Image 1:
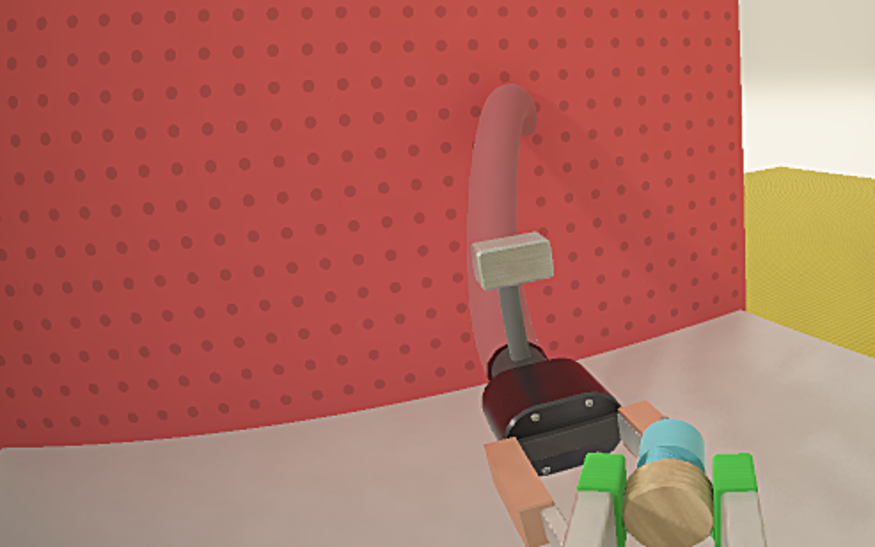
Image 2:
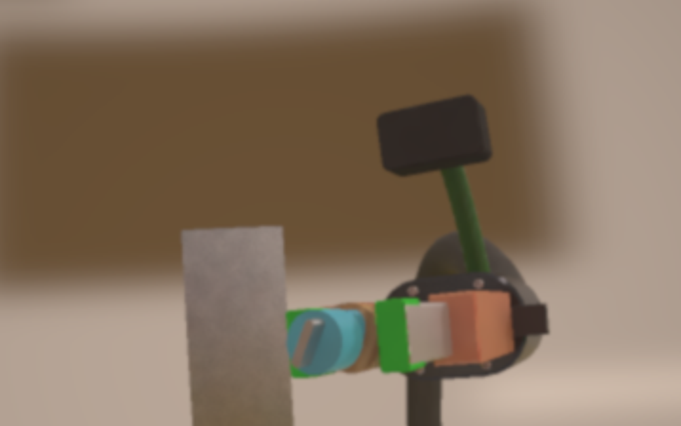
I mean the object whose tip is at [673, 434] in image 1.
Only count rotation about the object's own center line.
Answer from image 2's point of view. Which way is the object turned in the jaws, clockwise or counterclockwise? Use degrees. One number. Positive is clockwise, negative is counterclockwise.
28
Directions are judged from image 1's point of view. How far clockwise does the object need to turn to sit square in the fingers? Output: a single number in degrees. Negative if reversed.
28
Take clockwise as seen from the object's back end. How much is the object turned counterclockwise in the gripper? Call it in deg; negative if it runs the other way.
28
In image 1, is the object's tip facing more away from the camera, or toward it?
Away
